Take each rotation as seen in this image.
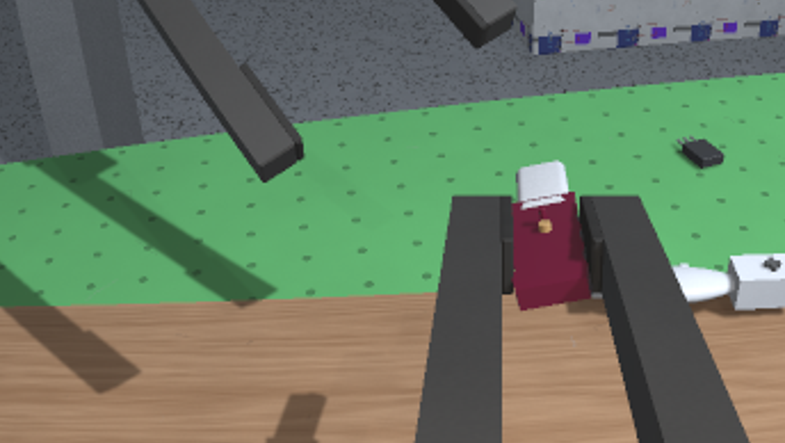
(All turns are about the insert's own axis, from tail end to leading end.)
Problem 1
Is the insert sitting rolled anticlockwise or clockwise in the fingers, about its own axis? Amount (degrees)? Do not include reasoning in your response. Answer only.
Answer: Anticlockwise, 12°
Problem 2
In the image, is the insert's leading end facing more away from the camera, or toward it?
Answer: Away
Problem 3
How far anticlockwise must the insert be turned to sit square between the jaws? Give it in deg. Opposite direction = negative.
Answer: -12
